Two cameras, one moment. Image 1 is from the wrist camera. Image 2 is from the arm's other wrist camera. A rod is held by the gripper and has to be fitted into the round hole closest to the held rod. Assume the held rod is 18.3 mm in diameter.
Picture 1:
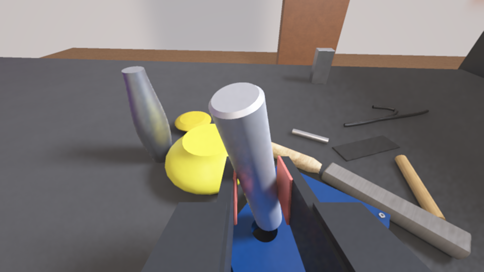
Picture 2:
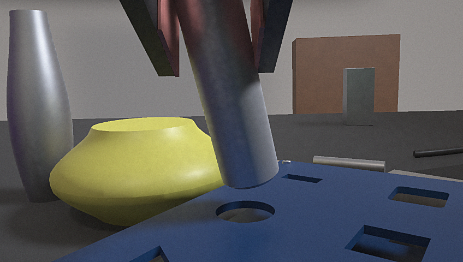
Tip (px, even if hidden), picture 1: [268, 217]
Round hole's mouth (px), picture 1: [264, 228]
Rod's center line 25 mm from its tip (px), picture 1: [264, 201]
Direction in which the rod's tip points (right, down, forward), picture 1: [0.20, 0.68, 0.71]
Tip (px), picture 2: [251, 176]
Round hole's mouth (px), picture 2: [245, 210]
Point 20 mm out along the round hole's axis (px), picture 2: [243, 148]
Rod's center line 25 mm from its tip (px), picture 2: [232, 102]
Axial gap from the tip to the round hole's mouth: 1.0 cm
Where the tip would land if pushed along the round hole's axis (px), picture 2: [252, 207]
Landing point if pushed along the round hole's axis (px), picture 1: [267, 224]
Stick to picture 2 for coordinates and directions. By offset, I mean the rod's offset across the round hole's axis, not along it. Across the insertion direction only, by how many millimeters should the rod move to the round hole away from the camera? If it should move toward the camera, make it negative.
-3 mm
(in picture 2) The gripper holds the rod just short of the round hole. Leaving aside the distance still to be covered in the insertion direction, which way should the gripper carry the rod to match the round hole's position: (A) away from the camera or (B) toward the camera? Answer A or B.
B
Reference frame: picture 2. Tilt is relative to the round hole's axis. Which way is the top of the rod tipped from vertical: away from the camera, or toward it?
toward
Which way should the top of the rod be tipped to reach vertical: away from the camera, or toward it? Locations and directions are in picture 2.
away
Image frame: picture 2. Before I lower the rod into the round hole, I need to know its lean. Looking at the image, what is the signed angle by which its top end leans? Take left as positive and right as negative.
11.3°
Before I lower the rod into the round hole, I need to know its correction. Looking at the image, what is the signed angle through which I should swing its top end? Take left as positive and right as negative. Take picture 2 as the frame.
-11.3°
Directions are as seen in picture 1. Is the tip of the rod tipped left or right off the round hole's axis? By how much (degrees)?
9.2 degrees right
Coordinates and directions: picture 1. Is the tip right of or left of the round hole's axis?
Right
